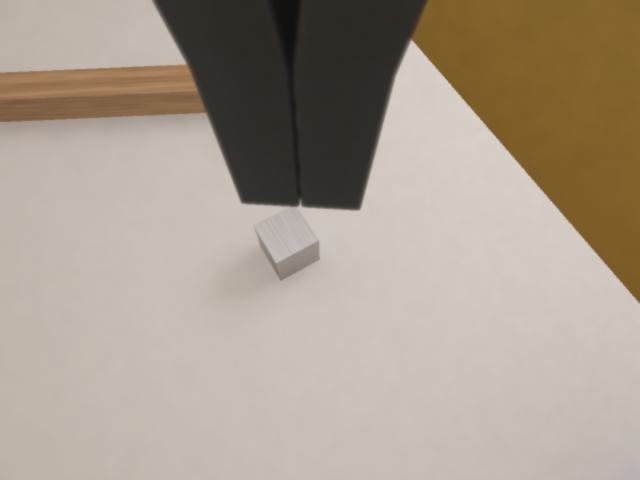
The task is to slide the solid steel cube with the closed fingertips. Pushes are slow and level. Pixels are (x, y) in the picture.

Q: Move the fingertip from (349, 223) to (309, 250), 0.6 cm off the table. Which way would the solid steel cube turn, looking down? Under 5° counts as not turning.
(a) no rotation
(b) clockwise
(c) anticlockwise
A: b
